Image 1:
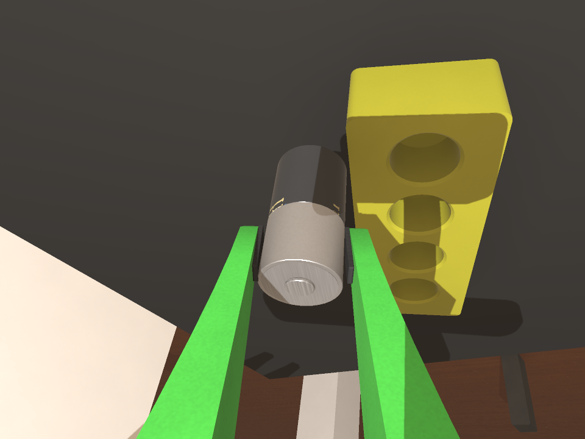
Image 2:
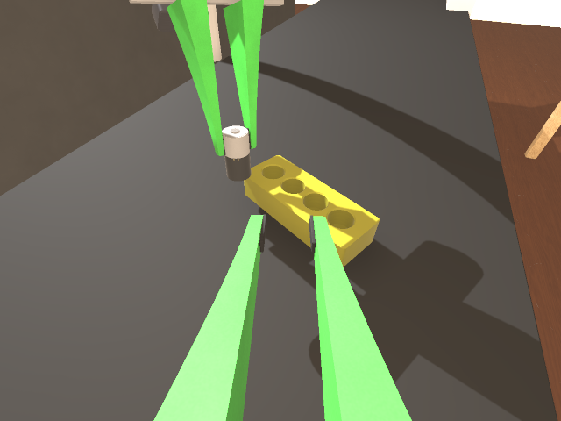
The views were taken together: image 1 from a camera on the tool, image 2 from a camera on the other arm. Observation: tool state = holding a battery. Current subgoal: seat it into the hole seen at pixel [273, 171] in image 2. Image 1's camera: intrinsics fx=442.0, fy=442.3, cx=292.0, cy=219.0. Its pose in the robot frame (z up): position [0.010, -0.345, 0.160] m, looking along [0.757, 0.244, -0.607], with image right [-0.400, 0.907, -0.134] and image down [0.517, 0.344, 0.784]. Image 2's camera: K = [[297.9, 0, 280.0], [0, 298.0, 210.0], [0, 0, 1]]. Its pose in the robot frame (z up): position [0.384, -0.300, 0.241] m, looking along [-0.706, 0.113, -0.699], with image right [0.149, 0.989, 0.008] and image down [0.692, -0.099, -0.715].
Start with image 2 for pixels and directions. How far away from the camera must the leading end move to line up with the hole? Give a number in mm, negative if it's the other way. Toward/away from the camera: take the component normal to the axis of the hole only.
18.4
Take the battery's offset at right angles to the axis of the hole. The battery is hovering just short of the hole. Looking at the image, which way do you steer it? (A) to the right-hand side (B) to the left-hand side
A
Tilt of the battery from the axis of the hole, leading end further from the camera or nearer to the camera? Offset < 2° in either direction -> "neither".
nearer
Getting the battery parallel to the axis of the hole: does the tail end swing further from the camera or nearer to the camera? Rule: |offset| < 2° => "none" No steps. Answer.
nearer
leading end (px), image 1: (311, 171)
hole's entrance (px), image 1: (424, 161)
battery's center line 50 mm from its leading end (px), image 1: (299, 285)
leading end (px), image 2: (239, 174)
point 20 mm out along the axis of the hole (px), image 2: (273, 156)
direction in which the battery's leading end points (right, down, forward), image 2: [-0.01, 0.75, 0.66]
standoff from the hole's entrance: 11.9 mm
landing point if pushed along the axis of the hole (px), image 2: (240, 183)
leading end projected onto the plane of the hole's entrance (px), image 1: (315, 149)
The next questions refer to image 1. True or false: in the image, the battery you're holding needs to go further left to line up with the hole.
False
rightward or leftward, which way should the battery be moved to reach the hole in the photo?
rightward
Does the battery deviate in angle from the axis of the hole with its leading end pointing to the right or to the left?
left
